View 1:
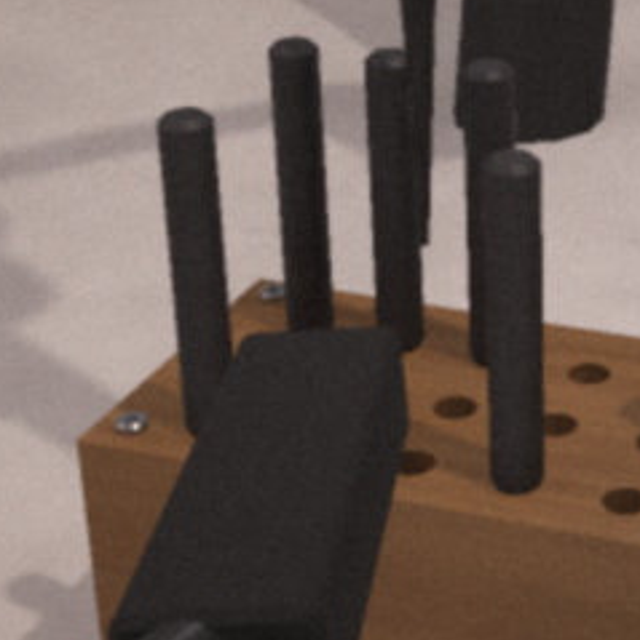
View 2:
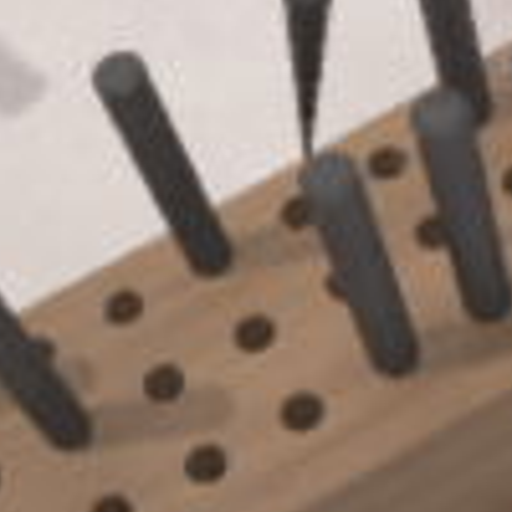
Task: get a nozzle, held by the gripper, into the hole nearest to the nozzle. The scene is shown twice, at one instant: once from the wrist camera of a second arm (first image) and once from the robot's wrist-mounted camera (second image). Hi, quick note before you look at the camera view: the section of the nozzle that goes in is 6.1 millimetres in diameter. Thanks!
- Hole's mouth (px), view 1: (455, 407)
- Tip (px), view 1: (425, 245)
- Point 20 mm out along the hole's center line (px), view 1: (451, 286)
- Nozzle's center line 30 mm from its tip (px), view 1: (418, 31)
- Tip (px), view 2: (307, 152)
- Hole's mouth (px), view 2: (346, 282)
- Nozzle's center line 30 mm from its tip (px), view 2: (307, 44)
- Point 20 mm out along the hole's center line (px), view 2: (318, 210)
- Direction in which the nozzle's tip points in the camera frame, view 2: [0.00, 0.57, 0.82]
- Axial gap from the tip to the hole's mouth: 28 mm
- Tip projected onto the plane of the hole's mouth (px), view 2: (347, 257)
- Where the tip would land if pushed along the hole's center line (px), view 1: (431, 418)
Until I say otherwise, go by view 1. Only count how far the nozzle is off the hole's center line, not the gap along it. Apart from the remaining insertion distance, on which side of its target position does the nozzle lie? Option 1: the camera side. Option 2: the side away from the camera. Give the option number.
1
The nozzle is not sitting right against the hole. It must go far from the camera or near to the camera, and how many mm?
Far from the camera, by 3 mm.
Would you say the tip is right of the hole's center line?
No
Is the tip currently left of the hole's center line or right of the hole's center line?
Left
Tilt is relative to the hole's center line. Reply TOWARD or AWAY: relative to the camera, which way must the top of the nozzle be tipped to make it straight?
TOWARD
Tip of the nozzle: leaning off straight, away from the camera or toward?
Toward
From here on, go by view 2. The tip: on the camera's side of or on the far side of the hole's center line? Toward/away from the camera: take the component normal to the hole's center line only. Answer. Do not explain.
Far side
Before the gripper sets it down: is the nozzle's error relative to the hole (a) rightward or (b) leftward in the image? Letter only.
a
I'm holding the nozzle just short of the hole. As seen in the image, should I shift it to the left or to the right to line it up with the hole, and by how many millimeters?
To the left, 1 mm
